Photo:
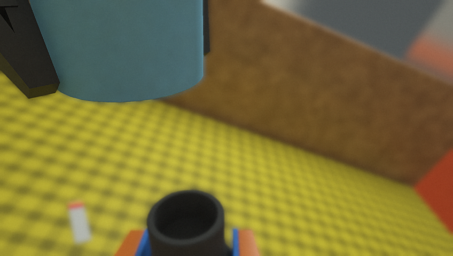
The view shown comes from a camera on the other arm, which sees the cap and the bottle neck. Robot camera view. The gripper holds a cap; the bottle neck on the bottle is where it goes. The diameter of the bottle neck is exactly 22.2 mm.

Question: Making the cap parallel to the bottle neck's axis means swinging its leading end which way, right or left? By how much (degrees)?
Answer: 1 degree right
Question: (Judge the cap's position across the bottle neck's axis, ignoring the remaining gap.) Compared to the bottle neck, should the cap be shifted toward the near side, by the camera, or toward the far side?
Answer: Toward the far side, 5 mm.
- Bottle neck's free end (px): (186, 213)
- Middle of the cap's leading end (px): (133, 75)
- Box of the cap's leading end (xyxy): [54, 57, 203, 103]
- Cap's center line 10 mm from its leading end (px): (126, 20)
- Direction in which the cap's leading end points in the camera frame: [-0.03, 0.88, 0.48]
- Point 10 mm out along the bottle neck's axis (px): (183, 185)
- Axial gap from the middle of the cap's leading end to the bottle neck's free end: 42 mm
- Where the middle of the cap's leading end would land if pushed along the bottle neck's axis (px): (158, 232)
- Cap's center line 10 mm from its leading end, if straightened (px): (125, 19)
